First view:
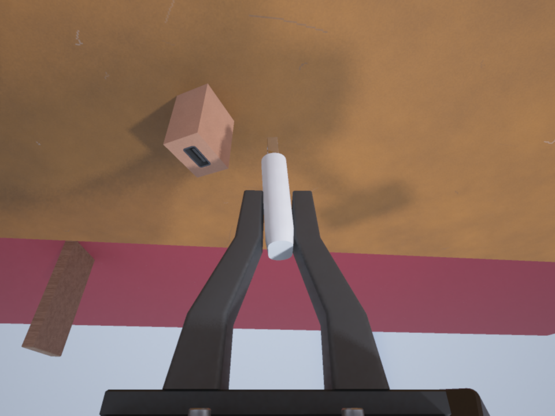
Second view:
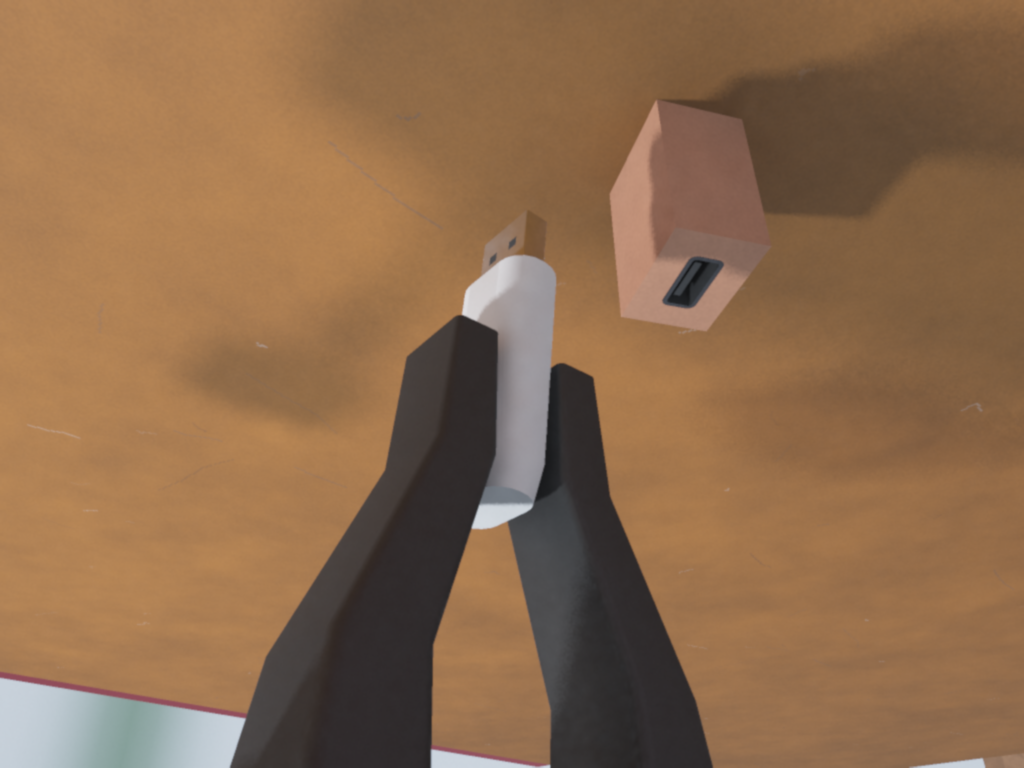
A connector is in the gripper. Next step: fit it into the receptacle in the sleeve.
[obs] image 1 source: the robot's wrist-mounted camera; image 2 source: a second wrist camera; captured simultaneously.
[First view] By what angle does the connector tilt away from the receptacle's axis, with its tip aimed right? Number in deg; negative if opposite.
-4

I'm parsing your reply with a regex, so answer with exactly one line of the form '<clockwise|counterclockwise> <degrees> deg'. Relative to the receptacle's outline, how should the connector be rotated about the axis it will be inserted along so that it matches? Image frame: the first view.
counterclockwise 24 deg

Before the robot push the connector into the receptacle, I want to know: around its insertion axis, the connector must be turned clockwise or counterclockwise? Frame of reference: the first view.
Counterclockwise

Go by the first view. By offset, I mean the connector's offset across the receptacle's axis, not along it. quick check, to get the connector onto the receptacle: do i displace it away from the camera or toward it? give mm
away from the camera, 16 mm

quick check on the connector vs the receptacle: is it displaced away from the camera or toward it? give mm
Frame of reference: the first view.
toward the camera, 16 mm
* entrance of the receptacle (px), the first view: [197, 157]
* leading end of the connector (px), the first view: [272, 146]
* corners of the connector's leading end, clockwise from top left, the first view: [266, 137], [277, 136], [277, 156], [267, 156]
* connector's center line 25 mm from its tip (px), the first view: [275, 190]
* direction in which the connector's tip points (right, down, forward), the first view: [-0.07, -0.81, 0.58]
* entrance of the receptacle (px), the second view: [692, 283]
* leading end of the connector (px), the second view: [515, 233]
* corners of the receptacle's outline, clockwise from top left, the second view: [694, 258], [720, 263], [690, 306], [665, 301]
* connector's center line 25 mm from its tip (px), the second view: [503, 348]
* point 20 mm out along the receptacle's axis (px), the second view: [705, 370]
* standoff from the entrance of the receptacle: 2 mm
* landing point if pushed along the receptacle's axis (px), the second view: [515, 226]
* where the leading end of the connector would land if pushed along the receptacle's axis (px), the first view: [272, 144]

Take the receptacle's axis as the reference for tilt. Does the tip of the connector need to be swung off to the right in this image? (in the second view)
No.

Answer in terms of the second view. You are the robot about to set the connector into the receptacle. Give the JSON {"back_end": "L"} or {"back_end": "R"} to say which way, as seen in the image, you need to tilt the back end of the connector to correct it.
{"back_end": "R"}
